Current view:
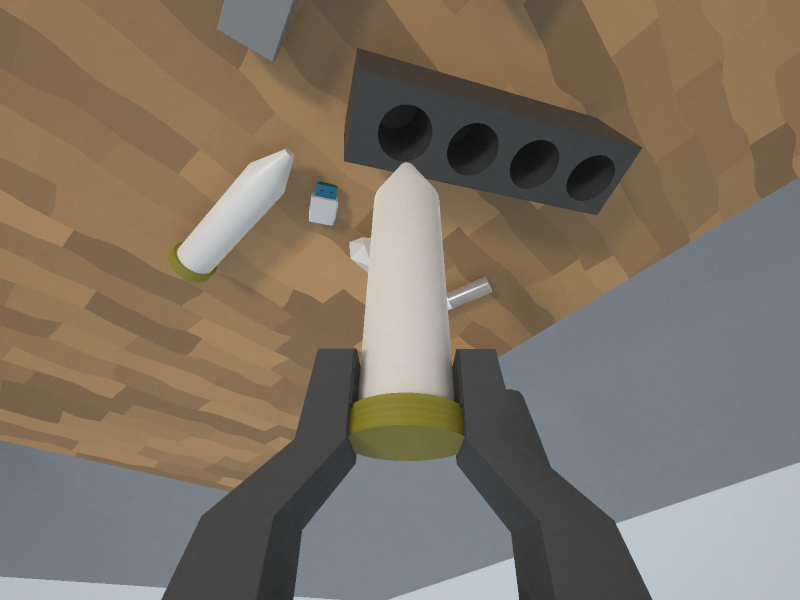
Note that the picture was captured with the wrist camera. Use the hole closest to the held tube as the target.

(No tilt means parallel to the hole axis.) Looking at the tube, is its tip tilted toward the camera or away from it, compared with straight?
toward
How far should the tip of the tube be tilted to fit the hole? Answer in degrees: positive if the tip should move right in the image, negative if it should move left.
-10°
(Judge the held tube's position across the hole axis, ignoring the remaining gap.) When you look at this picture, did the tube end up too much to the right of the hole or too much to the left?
left
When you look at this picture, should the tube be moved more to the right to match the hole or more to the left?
right
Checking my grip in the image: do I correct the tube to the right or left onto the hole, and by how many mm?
Right, 4 mm
